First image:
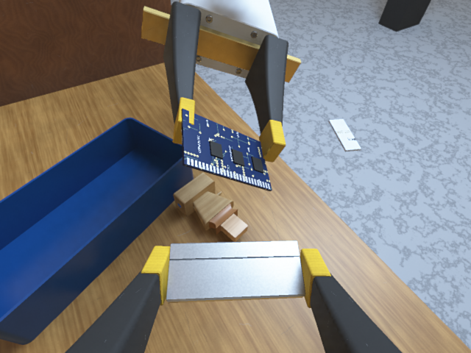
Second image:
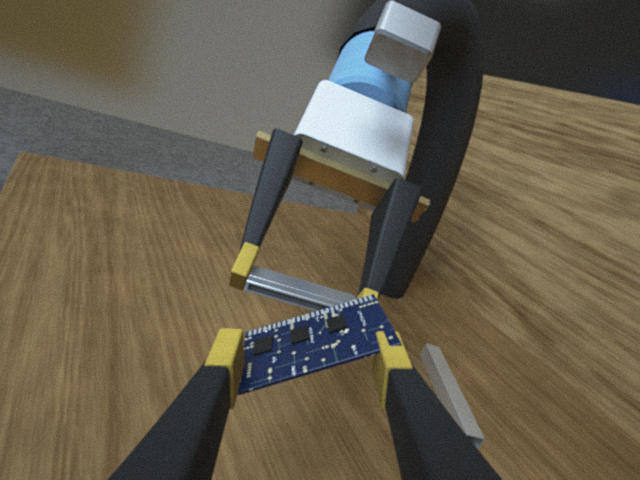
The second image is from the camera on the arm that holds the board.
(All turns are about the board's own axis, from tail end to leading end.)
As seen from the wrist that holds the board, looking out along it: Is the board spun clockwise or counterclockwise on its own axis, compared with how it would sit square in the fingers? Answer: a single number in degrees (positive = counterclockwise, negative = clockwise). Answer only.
17.0
